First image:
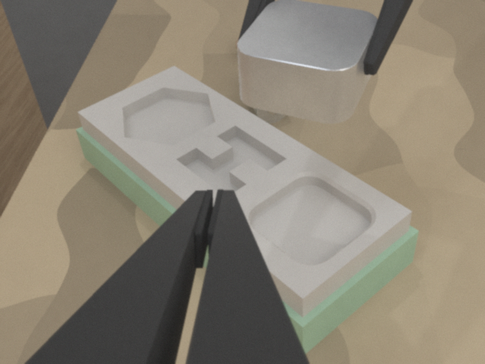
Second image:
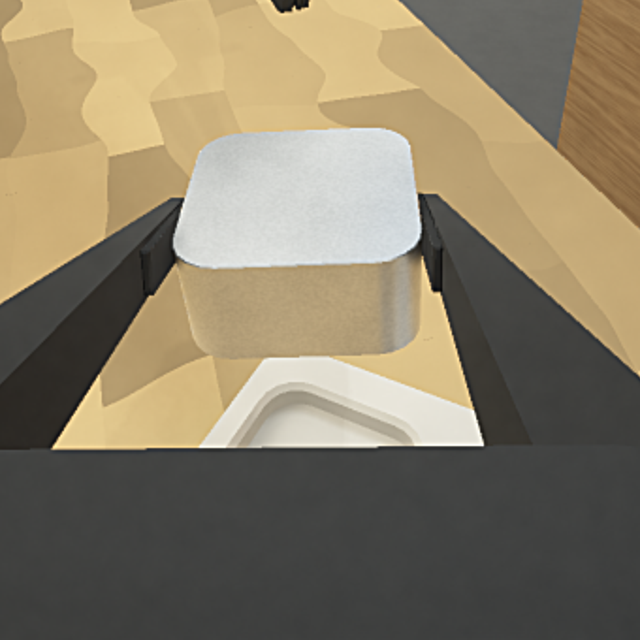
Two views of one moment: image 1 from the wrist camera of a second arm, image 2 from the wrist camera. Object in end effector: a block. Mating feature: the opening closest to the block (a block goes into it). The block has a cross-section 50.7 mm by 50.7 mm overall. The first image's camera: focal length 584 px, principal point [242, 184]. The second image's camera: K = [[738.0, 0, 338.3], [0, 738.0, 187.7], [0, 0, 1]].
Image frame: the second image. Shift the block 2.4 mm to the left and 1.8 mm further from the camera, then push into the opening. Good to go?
Not yet. Turn the block 26° clockwise, as seen from its rear end. Then make that move, and push it straight in.
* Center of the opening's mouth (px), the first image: [309, 214]
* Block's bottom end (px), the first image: [306, 83]
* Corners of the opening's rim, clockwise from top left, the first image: [239, 214], [308, 168], [381, 214], [310, 269]
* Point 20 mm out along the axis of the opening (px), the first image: [309, 187]
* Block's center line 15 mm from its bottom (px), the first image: [308, 54]
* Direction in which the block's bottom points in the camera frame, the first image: [0.05, 0.72, 0.69]
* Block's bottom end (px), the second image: [309, 277]
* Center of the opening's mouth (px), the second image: [313, 470]
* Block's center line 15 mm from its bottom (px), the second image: [304, 227]
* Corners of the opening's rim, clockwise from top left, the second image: [281, 377], [427, 434], [355, 591], [189, 509]
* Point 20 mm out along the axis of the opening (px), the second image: [310, 430]
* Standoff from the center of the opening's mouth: 81.3 mm
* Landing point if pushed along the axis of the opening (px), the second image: [321, 475]
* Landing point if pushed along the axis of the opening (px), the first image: [305, 211]
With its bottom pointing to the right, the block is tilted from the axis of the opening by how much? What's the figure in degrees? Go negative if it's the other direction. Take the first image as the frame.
-1
